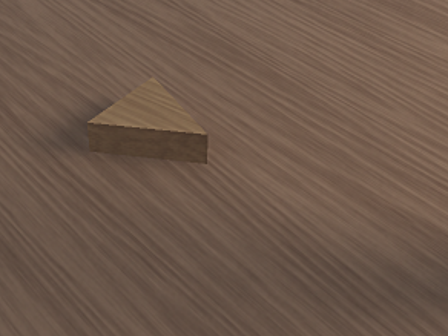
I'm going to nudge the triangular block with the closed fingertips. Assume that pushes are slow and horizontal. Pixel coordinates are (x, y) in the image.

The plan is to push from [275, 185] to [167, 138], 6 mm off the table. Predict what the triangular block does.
It slides along with almost no turn.
